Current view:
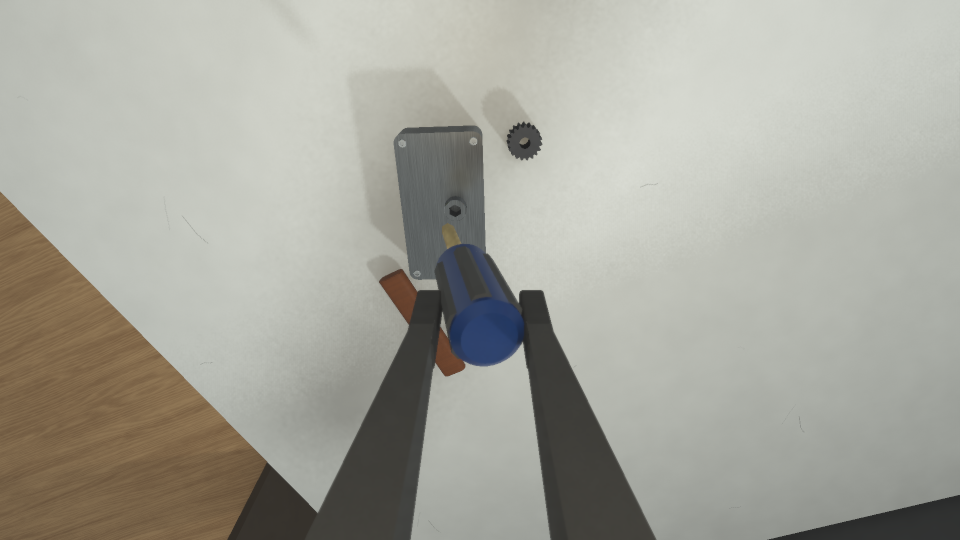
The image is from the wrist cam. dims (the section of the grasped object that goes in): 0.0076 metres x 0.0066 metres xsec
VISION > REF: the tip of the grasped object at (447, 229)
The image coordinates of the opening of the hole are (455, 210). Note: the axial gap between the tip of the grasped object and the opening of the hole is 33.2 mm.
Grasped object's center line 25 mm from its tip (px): (453, 243)
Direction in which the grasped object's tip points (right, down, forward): [-0.18, -0.37, 0.91]
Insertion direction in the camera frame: [0.00, -0.46, 0.89]
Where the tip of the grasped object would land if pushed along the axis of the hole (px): (451, 209)

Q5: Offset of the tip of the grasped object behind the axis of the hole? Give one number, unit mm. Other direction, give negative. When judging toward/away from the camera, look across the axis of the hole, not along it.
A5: -0.4

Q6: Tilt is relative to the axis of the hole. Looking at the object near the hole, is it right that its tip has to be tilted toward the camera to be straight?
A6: Yes

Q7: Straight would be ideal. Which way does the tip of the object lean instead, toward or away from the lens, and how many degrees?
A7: Away from the lens, 7°

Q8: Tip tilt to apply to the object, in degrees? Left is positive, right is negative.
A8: -9°

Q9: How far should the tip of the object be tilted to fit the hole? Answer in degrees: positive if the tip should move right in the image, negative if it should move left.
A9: +9°
